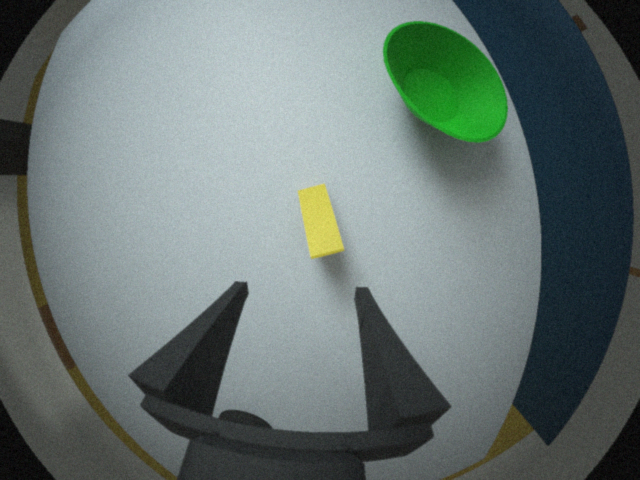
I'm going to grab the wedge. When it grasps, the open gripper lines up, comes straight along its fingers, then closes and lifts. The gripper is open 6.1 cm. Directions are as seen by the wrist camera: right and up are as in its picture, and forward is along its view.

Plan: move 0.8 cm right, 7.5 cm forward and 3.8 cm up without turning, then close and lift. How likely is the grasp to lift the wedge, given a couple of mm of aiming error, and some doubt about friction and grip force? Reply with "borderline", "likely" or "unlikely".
likely

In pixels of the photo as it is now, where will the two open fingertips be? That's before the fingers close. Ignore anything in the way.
[282, 228] and [351, 230]

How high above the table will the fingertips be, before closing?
0.9 cm

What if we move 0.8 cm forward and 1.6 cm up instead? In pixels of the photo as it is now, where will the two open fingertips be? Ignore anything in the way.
[251, 259] and [353, 263]

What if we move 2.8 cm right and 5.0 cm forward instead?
[303, 275] and [379, 276]

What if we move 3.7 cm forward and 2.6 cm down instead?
[265, 310] and [346, 314]

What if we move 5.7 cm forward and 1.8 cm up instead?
[269, 250] and [344, 253]
